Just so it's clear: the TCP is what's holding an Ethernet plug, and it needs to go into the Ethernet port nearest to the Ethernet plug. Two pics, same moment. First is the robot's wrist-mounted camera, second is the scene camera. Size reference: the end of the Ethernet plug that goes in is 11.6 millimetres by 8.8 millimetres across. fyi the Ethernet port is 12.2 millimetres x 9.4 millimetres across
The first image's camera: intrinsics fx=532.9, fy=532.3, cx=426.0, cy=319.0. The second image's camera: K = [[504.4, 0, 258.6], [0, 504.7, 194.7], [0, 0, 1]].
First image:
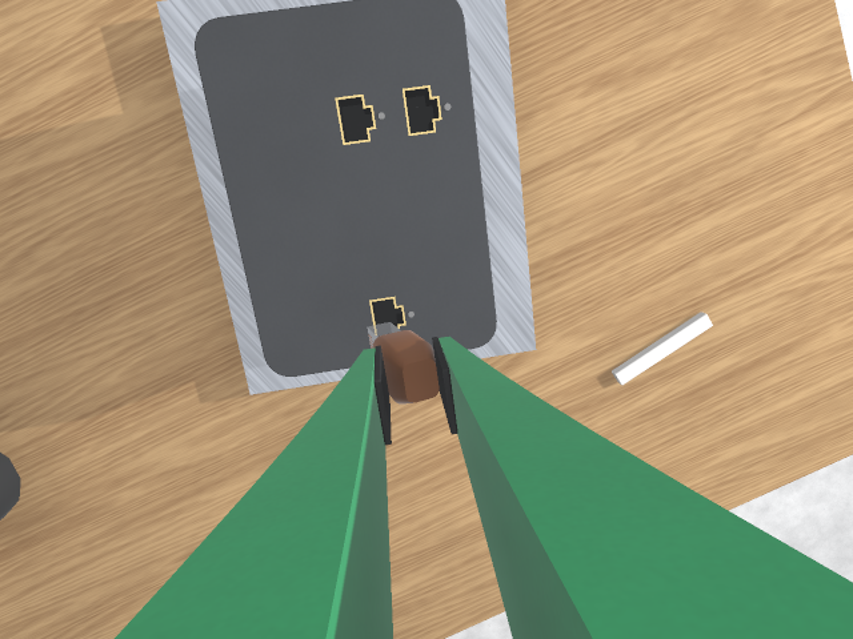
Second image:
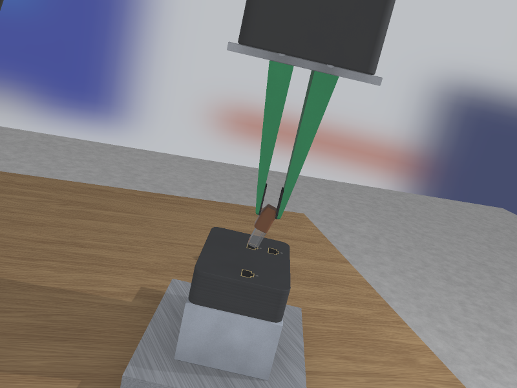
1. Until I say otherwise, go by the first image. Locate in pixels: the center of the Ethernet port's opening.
[385, 318]
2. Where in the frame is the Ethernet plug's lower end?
[381, 343]
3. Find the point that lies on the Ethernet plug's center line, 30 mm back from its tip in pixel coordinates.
[415, 375]
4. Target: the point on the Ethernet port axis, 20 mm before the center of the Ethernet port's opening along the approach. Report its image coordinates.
[385, 334]
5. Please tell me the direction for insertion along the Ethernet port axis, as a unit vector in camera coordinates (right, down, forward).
[-0.08, -0.24, 0.97]
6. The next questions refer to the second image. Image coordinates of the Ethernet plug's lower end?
[251, 243]
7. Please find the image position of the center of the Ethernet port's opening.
[246, 273]
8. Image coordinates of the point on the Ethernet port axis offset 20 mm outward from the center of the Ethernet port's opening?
[251, 251]
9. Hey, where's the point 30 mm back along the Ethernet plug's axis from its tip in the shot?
[269, 211]
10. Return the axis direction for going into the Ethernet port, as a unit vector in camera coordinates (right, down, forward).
[-0.22, 0.94, 0.26]
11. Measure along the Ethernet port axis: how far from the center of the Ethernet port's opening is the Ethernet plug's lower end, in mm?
26 mm
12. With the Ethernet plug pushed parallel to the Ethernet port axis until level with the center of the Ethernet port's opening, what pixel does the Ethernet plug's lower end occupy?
[244, 273]
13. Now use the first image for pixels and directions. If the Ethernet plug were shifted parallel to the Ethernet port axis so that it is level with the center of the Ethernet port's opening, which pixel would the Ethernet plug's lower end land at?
[381, 320]
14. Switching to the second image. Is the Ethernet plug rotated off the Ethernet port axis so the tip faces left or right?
left
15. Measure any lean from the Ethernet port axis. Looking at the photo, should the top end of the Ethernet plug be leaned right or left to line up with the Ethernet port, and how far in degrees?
Left, 15°
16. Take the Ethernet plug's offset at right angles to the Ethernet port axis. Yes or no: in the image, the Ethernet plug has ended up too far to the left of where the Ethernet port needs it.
Yes
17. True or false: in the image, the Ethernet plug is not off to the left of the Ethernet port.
False
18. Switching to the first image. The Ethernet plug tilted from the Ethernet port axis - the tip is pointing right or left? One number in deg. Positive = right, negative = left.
-15
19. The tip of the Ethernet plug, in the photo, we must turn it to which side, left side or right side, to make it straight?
right
